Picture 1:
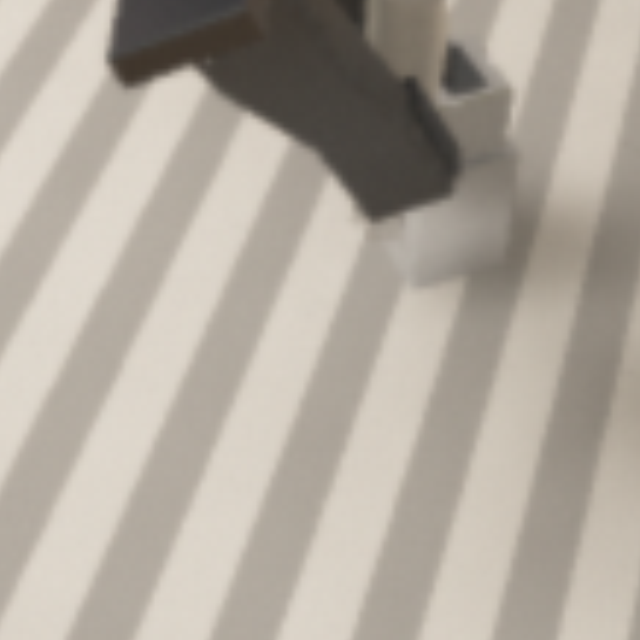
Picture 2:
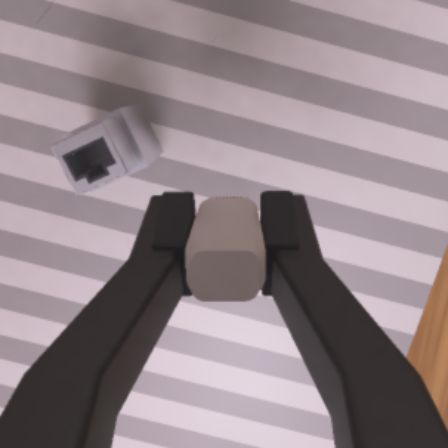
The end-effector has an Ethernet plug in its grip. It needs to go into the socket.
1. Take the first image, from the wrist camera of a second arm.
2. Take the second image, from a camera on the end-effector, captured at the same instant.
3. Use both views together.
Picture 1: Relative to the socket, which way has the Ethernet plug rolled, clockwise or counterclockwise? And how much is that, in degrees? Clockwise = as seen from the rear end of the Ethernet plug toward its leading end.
24 degrees clockwise

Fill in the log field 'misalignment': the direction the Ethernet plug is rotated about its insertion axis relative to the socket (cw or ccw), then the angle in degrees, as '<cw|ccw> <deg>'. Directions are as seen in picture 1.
cw 24

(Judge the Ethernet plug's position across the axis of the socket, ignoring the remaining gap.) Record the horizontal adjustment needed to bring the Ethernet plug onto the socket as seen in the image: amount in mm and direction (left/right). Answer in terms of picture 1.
11 mm right

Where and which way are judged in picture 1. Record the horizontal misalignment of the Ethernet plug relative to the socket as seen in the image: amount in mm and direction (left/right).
11 mm left

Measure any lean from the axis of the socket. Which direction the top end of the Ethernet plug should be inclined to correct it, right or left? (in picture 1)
It should be inclined to the left.

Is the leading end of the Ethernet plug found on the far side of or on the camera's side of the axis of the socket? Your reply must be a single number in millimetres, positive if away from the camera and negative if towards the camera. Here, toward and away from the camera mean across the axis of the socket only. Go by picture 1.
-42

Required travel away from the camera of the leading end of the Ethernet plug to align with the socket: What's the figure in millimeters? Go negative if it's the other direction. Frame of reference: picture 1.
42
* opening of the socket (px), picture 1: x=454, y=70
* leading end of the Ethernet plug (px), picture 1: x=381, y=217
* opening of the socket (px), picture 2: x=89, y=159
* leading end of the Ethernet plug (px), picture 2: x=229, y=207
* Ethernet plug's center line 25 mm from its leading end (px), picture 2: x=227, y=231
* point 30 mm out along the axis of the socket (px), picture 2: x=48, y=181
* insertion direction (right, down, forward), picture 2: [0.01, -0.18, 0.98]
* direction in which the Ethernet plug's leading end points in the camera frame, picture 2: [0.00, -0.15, 0.99]
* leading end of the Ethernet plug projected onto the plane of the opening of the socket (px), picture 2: x=229, y=205
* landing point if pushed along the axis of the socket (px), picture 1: x=381, y=223
